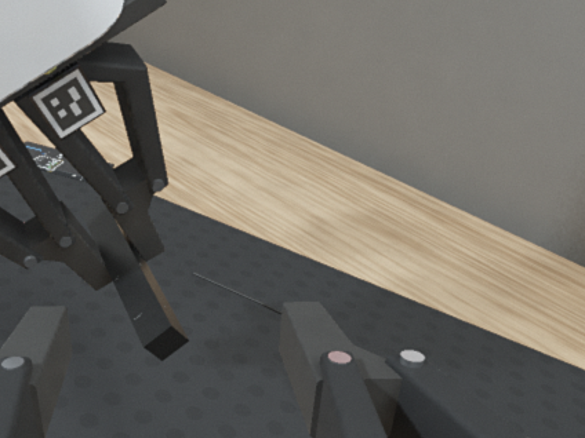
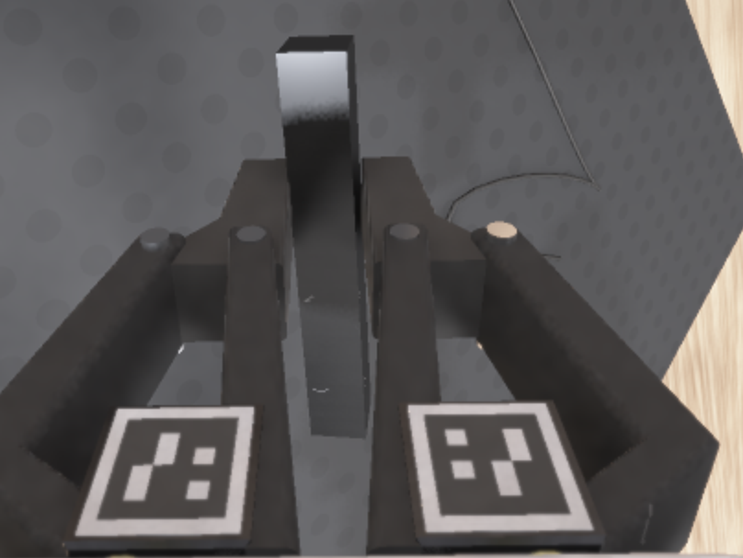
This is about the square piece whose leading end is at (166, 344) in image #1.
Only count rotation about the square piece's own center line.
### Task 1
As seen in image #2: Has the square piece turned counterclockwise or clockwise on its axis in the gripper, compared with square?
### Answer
clockwise

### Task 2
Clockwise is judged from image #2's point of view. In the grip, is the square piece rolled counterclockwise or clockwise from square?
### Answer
clockwise

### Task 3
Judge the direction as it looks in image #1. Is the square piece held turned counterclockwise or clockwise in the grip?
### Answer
counterclockwise
